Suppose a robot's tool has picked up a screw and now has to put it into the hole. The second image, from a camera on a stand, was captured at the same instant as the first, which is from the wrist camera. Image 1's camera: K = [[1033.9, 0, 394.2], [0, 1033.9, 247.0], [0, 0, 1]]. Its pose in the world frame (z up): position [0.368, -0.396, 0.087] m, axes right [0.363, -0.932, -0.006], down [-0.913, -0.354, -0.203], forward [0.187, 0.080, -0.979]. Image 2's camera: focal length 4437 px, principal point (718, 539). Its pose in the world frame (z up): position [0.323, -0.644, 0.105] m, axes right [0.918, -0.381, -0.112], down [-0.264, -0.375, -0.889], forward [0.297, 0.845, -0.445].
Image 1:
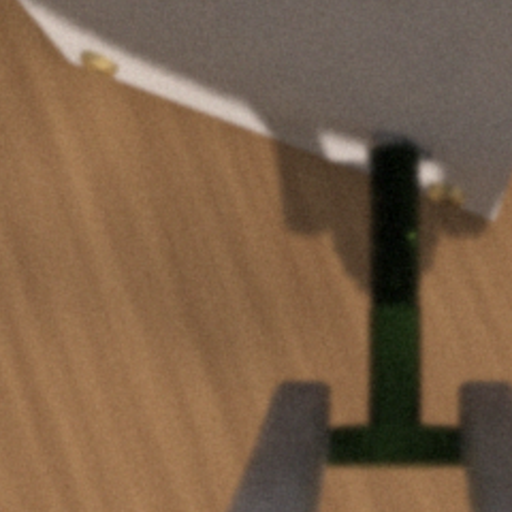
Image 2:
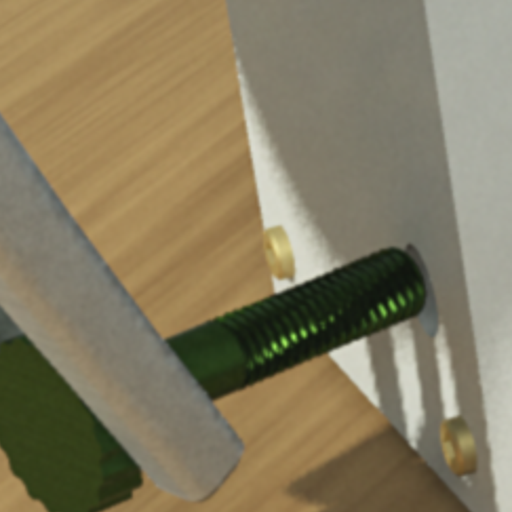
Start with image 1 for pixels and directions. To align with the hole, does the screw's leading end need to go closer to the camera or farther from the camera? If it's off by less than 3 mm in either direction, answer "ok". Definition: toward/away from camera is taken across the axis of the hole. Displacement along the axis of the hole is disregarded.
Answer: ok
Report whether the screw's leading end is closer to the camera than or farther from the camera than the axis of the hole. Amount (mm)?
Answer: Closer, 0.8 mm
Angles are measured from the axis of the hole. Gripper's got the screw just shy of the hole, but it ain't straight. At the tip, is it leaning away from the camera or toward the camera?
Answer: Away
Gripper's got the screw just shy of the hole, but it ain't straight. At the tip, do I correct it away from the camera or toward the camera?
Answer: Toward
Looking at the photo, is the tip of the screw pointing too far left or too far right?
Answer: It's pointing too far left.
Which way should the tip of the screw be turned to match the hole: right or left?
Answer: Right
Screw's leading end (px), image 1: (394, 150)
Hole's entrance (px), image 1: (402, 145)
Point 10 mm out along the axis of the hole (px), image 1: (363, 242)
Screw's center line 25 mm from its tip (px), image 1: (394, 421)
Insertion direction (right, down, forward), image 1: [0.36, -0.91, 0.19]
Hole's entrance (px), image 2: (421, 290)
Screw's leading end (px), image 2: (403, 281)
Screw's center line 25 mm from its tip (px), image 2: (95, 408)
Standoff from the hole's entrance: 1.0 mm
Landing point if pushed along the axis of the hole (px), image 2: (417, 277)
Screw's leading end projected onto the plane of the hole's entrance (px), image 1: (398, 141)
